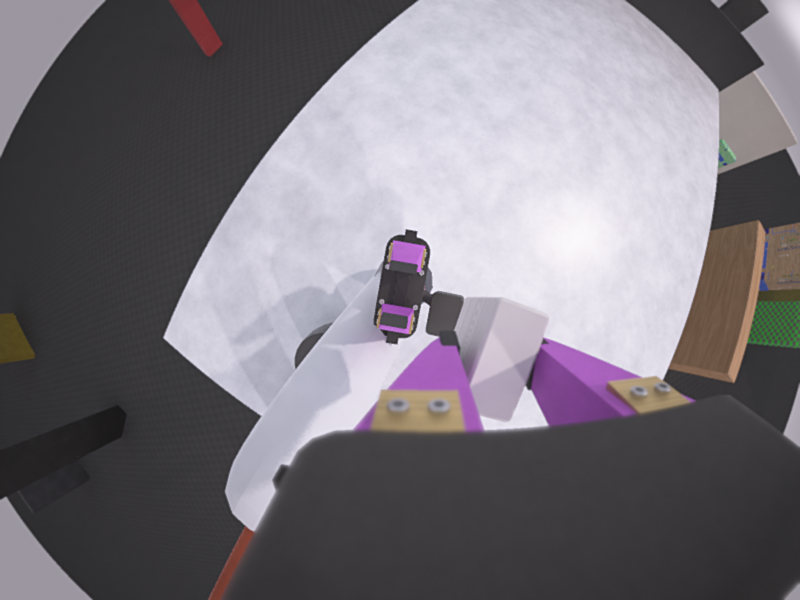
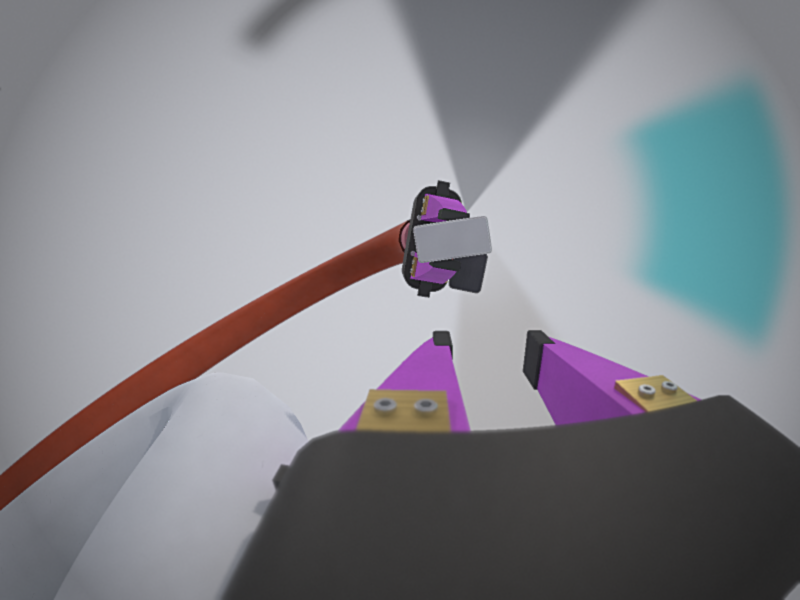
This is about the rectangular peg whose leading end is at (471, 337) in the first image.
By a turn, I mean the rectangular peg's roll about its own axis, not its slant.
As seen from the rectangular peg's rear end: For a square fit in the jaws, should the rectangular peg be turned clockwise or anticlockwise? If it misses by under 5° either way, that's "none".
Anticlockwise
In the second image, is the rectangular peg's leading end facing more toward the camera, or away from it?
Toward
